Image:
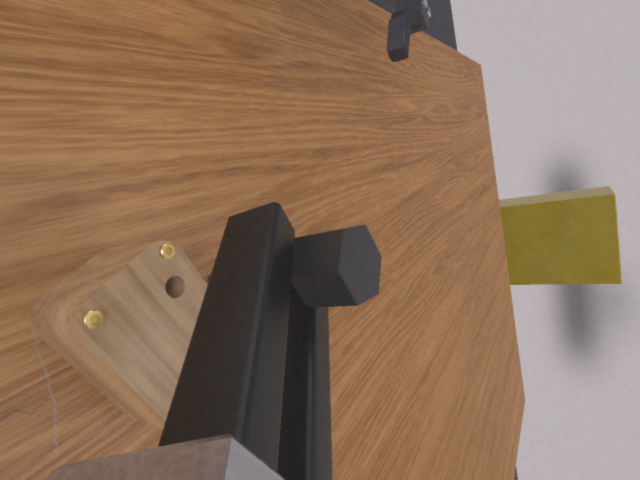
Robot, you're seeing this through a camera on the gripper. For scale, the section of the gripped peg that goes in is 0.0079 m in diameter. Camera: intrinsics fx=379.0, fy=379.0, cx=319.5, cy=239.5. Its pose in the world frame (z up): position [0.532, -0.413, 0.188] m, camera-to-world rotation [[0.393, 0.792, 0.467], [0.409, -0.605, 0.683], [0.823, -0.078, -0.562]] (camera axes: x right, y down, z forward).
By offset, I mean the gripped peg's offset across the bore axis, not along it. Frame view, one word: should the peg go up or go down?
down
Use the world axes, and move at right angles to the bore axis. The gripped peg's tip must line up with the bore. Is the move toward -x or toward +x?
-x
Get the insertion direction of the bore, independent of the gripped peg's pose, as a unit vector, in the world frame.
[0.00, 0.00, -1.00]
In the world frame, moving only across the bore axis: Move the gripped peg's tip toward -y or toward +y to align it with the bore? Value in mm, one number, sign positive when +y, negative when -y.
-6.9
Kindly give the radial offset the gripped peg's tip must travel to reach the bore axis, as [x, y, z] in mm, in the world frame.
[-3.4, -6.9, 0.0]
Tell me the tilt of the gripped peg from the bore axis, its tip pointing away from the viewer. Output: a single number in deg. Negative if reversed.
+3
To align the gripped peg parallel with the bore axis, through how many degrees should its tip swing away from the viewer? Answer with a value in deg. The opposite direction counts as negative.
-3
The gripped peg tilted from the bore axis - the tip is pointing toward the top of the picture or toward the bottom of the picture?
down
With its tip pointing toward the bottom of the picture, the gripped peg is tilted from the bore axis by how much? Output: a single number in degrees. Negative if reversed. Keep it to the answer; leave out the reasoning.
+3
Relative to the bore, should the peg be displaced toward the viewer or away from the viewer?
Toward the viewer
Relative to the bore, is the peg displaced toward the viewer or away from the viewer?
Away from the viewer
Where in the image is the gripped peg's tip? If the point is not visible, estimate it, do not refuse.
(212, 280)
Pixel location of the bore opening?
(175, 286)
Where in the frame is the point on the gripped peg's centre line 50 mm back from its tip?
(321, 267)
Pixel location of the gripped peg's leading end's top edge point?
(212, 273)
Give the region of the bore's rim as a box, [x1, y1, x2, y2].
[165, 275, 184, 297]
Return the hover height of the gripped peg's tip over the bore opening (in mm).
11.8 mm
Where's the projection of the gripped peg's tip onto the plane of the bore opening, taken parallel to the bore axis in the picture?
(192, 280)
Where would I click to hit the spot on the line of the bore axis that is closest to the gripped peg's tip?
(195, 286)
